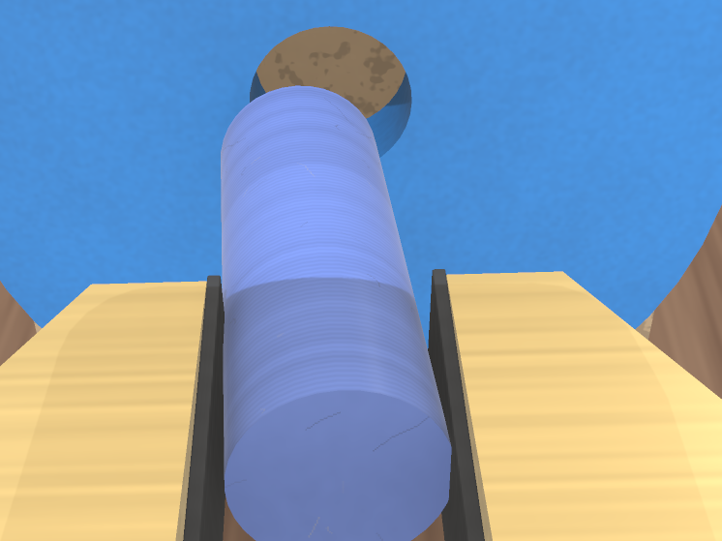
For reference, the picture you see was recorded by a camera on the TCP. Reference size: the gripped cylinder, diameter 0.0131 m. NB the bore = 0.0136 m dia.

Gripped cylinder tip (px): (299, 159)
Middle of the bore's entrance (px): (330, 102)
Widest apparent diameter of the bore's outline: 162 px
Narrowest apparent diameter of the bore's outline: 145 px
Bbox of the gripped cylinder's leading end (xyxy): [220, 86, 376, 227]
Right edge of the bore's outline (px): (411, 105)
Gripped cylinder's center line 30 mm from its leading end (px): (327, 377)
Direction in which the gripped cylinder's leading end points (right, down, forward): [-0.07, -0.60, 0.80]
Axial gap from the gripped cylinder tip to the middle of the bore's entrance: 3.2 mm
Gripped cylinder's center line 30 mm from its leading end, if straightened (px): (286, 406)
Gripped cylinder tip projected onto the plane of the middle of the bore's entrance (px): (300, 139)

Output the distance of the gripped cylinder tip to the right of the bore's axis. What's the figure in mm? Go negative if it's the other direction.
-2.5

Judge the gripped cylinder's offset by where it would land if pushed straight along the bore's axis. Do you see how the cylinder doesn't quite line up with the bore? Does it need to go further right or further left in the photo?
It needs to go further right.

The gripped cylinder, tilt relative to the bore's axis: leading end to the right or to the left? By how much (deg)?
Left, 4.8 deg

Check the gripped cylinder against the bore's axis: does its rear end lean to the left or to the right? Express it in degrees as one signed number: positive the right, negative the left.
4.8

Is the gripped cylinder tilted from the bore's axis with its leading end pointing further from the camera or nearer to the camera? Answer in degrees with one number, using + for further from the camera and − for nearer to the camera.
4.7

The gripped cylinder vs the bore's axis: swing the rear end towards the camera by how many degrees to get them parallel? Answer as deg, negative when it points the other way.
-4.7

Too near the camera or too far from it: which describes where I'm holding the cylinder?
Too far from it.

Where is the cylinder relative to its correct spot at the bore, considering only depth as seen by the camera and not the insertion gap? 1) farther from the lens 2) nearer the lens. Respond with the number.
1
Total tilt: 6.7 deg
